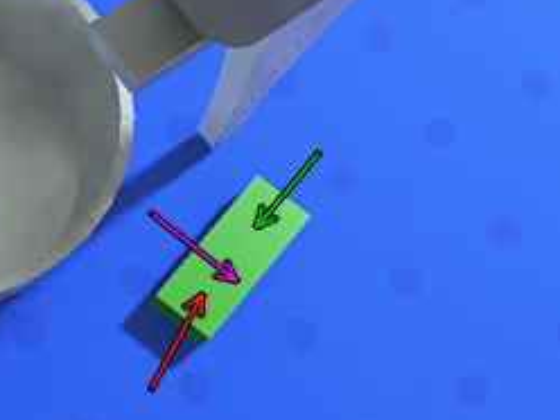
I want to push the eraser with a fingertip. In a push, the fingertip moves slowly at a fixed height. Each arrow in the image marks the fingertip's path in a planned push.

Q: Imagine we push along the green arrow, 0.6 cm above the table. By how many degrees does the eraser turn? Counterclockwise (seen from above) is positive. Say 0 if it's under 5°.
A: 0
